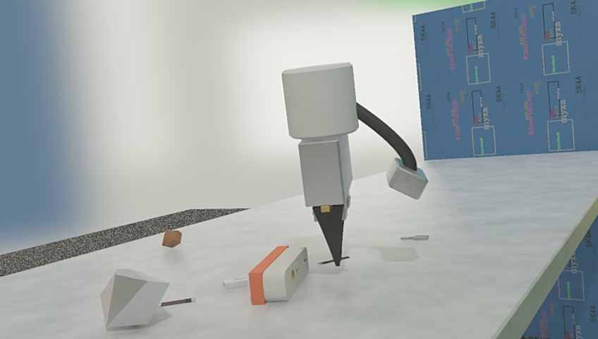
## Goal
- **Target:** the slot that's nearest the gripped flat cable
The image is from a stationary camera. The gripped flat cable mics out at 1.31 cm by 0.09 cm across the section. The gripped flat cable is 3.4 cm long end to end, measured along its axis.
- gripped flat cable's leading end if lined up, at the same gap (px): (318, 259)
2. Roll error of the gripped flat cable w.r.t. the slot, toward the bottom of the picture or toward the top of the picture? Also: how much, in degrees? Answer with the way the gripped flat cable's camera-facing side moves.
Hard to tell from this view: probably between 41 degrees up and 2 degrees up. I'd look again from closer, or from another side.
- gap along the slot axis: 16 mm
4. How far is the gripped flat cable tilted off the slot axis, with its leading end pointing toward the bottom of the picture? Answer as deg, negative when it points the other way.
+10
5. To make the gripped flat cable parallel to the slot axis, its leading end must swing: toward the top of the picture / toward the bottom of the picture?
up
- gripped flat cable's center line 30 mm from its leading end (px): (345, 257)
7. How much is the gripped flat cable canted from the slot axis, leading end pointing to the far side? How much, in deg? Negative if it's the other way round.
+2
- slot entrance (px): (304, 260)
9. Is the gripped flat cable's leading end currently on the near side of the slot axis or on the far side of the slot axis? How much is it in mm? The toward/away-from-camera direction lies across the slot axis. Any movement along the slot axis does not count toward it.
Unclear from this view: probably between 15 mm to the near side and 8 mm to the far side. I'd look again from closer, or from another side.
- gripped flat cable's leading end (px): (319, 264)
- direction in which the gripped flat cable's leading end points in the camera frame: [-0.95, 0.26, 0.20]
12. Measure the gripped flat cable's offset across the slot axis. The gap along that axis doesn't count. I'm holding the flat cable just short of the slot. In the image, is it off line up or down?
down
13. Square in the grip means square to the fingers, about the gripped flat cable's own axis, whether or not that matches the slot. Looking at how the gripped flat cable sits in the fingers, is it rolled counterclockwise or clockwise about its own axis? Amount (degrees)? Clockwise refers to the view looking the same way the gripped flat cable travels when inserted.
Hard to tell from this view: probably between 52 degrees clockwise and 13 degrees clockwise. I'd look again from closer, or from another side.
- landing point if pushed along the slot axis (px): (305, 264)
